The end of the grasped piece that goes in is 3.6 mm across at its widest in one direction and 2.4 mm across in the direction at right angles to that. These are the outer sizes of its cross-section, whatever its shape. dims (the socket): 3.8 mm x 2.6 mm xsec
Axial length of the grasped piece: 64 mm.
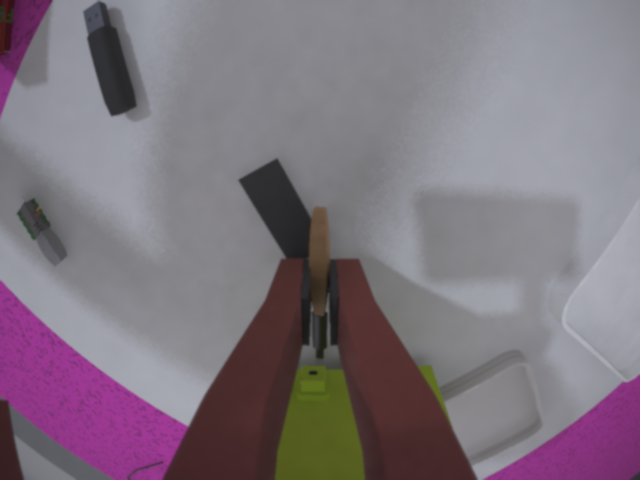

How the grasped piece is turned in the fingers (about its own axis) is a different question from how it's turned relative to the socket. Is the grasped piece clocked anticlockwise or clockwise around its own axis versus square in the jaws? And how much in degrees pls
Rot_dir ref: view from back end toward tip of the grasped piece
Unclear from this view: probably between 31 deg clockwise and 8 deg anticlockwise. A closer look or another angle would help.
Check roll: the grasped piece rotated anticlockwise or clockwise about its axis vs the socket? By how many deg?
Can't tell exactly from this view: somewhere between 36 deg clockwise and 2 deg anticlockwise. I'd look again from closer, or from another side.
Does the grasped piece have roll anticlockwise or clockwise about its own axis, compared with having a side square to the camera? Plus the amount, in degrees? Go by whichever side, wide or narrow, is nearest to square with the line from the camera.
Can't tell exactly from this view: probably between 42 deg clockwise and 4 deg clockwise. I'd look again from closer, or from another side.
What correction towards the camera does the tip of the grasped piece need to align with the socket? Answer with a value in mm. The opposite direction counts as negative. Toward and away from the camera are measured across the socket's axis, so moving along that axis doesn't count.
+2
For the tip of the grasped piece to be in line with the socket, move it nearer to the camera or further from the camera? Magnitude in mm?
Nearer, 2 mm
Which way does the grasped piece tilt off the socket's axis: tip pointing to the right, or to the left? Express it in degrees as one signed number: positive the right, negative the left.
0
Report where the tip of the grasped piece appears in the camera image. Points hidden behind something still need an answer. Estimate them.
(319, 357)
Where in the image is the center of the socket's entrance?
(313, 372)
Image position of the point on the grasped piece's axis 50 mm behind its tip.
(319, 247)
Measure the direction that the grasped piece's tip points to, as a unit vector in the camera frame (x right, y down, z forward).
[0.00, 0.91, 0.42]
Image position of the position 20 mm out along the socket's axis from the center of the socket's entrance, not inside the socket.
(312, 338)
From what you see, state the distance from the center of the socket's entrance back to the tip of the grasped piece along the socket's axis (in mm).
8 mm
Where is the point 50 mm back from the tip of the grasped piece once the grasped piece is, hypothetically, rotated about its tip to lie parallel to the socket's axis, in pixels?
(319, 247)
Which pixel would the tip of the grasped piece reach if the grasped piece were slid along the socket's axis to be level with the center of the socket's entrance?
(319, 369)
